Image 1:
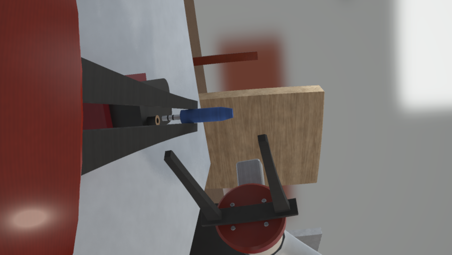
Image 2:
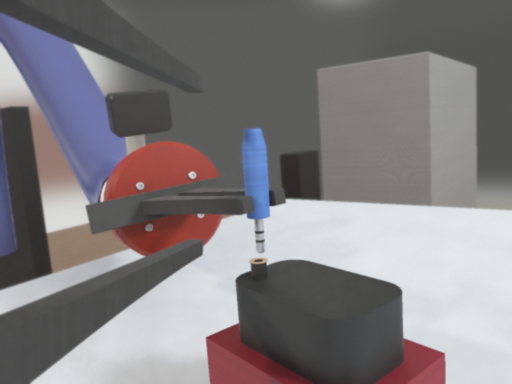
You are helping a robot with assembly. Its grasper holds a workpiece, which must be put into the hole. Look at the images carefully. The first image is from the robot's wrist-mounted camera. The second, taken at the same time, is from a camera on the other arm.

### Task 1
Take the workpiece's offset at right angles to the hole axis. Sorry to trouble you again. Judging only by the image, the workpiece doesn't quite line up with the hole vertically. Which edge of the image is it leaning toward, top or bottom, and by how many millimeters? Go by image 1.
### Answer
Top, 1.2 mm

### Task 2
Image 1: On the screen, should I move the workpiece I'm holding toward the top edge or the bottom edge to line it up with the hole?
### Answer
bottom

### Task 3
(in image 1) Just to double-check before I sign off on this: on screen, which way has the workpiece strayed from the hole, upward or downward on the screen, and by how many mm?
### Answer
Upward, 1.2 mm
